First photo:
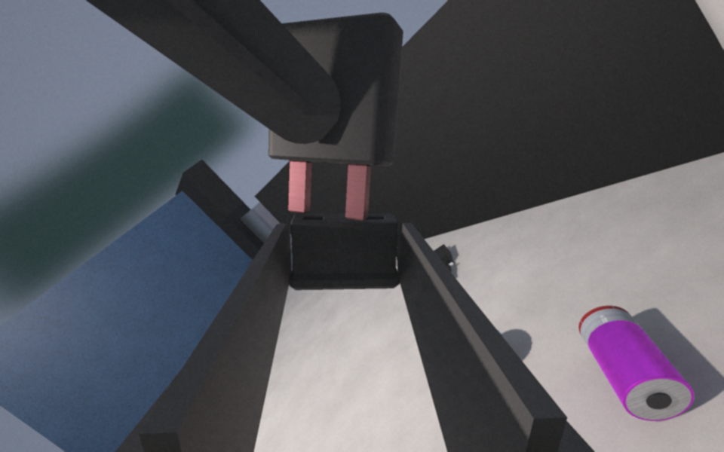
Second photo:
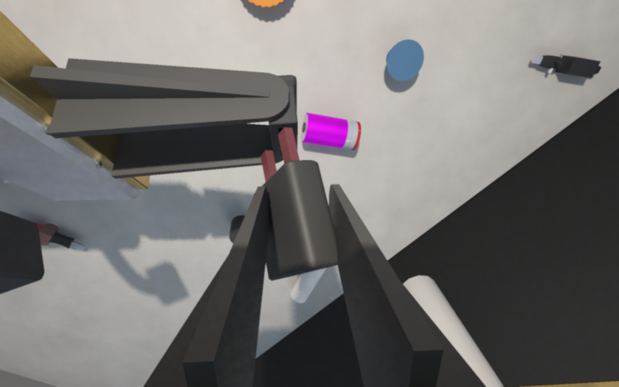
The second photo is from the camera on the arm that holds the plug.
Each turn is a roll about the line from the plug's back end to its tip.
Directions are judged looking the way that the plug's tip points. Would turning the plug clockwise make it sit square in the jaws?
No

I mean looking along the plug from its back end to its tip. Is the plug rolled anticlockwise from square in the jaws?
No

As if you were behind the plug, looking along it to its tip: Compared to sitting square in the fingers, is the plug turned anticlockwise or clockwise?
Clockwise
